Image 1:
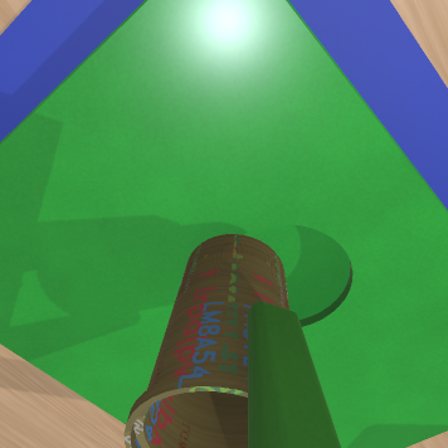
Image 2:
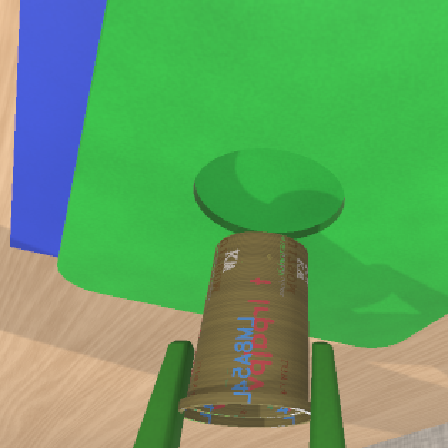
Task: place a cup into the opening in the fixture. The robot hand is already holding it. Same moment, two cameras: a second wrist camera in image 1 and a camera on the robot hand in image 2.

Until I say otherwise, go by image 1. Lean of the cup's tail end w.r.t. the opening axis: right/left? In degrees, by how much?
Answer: Left, 4°
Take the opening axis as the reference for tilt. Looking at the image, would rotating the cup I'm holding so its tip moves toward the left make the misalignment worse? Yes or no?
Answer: No
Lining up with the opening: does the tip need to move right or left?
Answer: Right
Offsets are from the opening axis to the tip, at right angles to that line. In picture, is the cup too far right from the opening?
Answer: No
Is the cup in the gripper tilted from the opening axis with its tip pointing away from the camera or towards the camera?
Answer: Away
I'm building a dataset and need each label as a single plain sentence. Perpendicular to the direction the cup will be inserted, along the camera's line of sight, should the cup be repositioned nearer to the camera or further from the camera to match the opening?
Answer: It should be repositioned further from the camera.
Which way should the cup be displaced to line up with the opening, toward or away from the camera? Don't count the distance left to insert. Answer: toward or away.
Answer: away
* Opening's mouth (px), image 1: (282, 281)
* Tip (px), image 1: (235, 274)
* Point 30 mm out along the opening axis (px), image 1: (299, 393)
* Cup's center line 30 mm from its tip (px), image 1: (224, 393)
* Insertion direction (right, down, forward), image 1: [0.02, -0.44, 0.90]
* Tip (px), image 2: (262, 253)
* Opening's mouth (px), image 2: (270, 199)
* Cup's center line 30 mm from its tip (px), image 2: (251, 372)
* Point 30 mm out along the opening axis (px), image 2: (258, 314)
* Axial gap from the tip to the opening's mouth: 6.4 mm
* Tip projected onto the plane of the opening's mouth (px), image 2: (264, 232)
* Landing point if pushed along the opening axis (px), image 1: (234, 256)
